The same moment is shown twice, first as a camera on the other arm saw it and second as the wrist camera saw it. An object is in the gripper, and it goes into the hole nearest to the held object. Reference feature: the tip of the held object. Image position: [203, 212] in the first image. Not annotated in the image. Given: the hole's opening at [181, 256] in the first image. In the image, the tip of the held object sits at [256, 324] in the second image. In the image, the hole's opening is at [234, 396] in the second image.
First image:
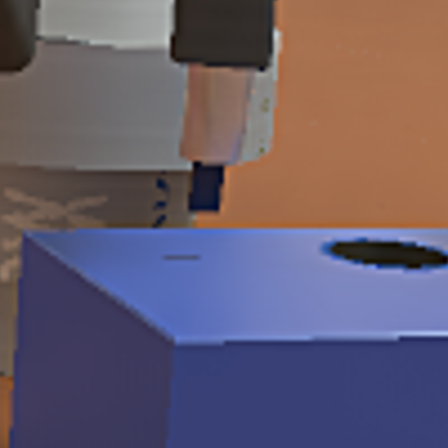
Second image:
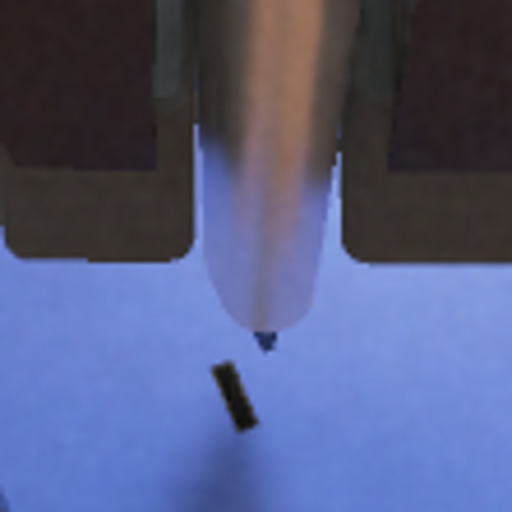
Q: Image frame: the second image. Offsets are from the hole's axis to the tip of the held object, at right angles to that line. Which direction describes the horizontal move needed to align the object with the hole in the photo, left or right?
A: Left

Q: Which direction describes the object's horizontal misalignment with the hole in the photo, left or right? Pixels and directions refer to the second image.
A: Right

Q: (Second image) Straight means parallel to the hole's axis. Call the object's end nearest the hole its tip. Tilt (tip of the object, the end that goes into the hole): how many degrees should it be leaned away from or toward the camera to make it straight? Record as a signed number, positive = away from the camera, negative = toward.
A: 3°

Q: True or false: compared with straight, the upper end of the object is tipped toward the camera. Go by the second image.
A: False

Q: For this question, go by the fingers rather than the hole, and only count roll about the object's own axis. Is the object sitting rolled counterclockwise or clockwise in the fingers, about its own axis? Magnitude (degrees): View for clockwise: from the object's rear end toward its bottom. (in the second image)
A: 23 deg counterclockwise

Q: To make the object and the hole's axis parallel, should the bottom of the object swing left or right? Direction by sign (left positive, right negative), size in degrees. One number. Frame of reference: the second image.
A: -1

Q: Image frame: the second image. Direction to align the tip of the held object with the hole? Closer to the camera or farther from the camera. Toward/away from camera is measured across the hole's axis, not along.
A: closer

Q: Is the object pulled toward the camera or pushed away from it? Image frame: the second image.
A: pushed

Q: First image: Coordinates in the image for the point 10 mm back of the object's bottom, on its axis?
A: [214, 124]

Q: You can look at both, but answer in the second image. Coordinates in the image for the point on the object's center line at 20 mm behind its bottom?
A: [266, 142]

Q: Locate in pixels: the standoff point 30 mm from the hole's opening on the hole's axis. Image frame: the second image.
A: [238, 157]

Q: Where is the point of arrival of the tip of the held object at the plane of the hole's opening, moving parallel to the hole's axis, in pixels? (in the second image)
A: [254, 362]

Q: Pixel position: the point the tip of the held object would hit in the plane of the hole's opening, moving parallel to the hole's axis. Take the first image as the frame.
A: [199, 259]

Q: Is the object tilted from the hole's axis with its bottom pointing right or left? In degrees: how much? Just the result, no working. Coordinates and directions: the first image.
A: 3 deg left

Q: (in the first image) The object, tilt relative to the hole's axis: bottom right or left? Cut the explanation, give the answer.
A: left

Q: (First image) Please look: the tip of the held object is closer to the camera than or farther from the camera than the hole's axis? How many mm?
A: 1.1 mm closer

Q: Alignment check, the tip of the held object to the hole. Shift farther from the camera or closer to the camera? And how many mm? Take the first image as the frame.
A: 1.1 mm farther
